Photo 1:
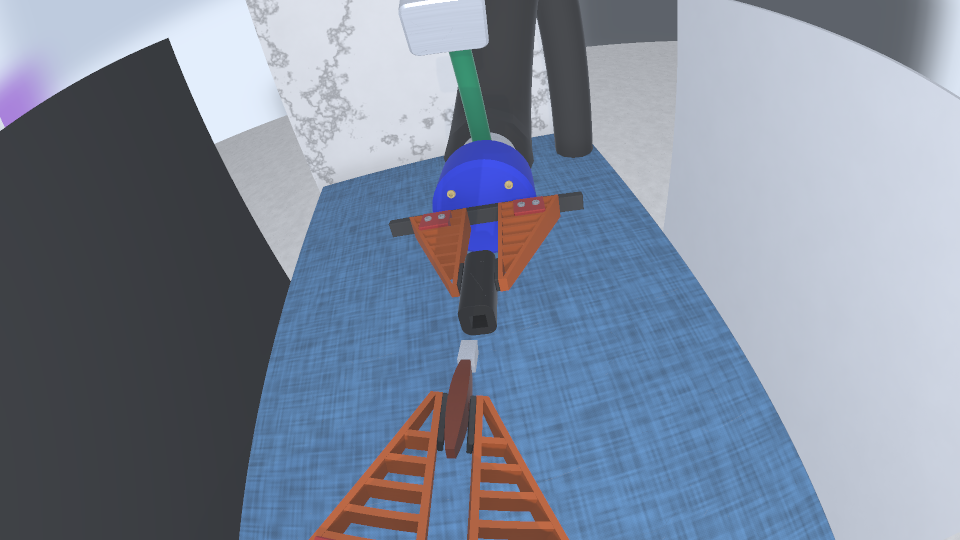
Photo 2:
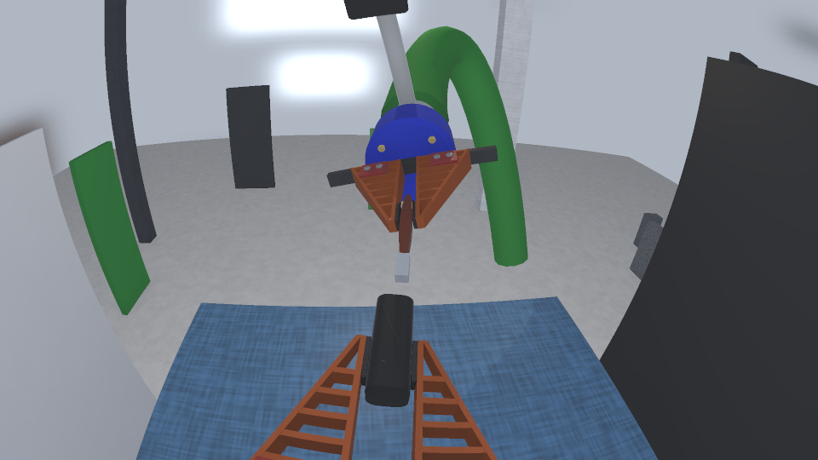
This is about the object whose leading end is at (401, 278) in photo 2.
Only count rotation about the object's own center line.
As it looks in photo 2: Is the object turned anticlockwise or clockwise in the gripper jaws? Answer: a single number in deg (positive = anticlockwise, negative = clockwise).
-10
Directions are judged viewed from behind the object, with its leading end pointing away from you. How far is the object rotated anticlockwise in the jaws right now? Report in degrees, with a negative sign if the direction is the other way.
10
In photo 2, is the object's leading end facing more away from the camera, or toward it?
toward
